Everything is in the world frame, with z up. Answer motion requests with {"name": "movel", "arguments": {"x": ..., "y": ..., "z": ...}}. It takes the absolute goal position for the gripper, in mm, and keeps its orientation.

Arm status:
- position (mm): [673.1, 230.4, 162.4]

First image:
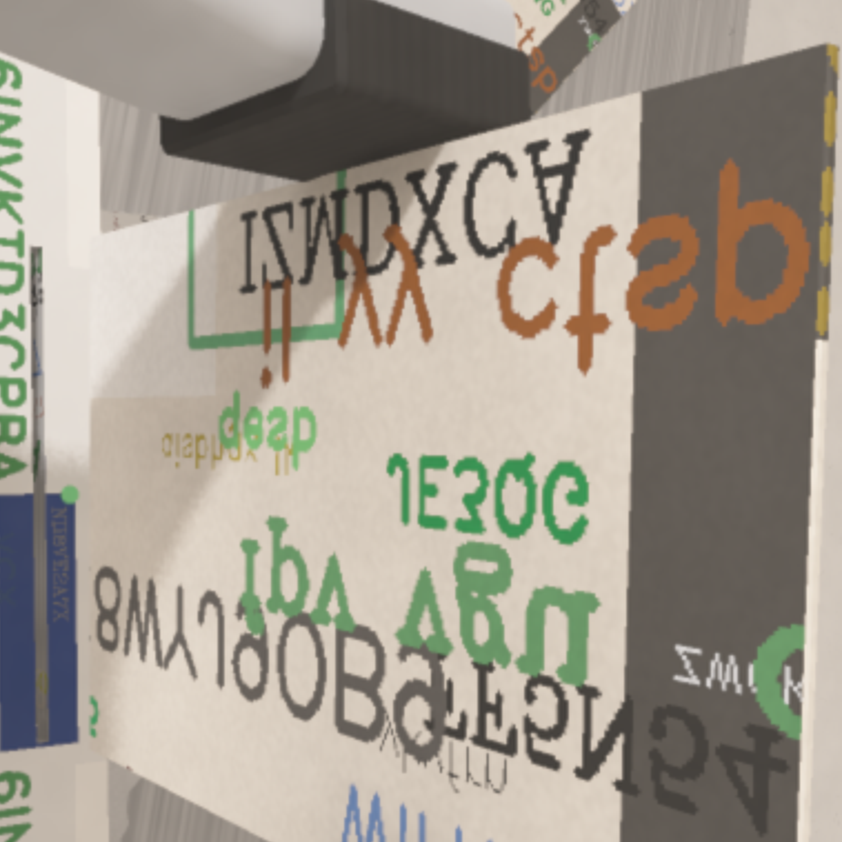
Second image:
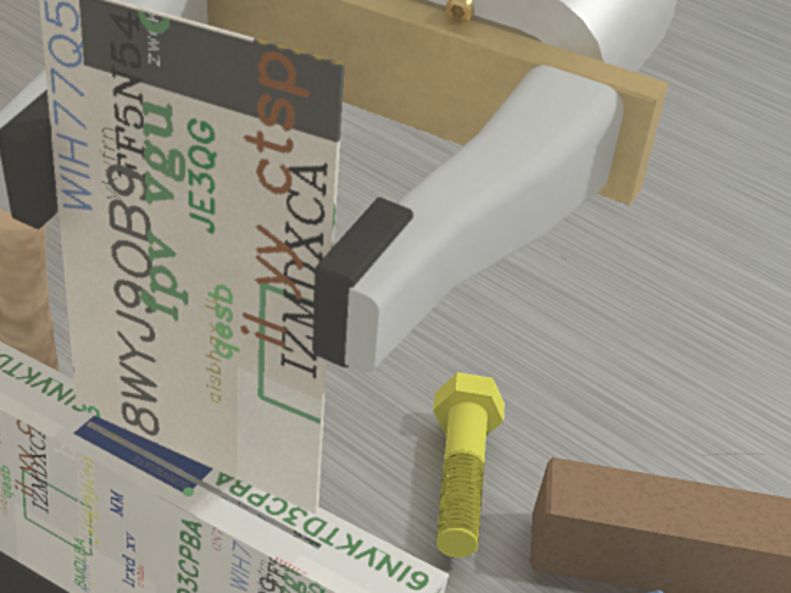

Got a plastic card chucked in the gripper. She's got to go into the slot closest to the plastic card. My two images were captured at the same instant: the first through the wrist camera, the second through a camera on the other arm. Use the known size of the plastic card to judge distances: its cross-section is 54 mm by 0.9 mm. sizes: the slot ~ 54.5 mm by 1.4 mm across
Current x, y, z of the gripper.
[673.1, 230.4, 162.4]
